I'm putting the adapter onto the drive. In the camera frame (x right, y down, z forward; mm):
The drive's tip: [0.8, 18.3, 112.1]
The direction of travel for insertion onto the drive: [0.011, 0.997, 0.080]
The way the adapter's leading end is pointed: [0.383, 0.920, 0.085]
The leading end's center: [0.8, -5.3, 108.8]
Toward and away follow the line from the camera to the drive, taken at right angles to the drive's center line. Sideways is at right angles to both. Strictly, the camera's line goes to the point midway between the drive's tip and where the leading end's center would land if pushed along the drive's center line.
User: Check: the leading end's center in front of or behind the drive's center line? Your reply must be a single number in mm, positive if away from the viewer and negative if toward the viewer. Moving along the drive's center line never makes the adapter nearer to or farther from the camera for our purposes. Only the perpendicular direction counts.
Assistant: -1.4

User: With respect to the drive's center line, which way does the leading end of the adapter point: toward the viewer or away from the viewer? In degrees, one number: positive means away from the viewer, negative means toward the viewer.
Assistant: 0.8

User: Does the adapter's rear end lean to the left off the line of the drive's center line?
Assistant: Yes
